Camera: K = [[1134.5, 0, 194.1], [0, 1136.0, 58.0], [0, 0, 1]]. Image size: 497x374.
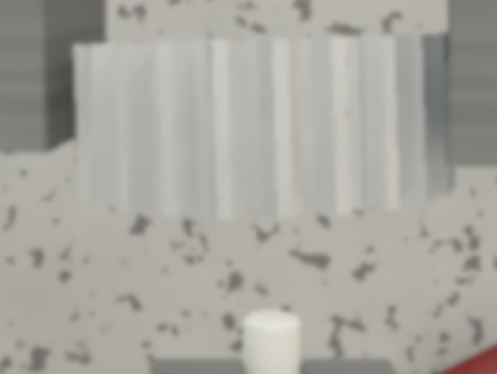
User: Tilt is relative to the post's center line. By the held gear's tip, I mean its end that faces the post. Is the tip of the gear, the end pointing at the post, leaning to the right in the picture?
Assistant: Yes

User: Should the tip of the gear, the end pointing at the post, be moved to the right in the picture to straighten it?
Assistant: No

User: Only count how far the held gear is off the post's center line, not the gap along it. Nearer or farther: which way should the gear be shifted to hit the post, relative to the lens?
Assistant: Nearer

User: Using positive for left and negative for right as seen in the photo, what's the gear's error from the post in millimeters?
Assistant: +1 mm
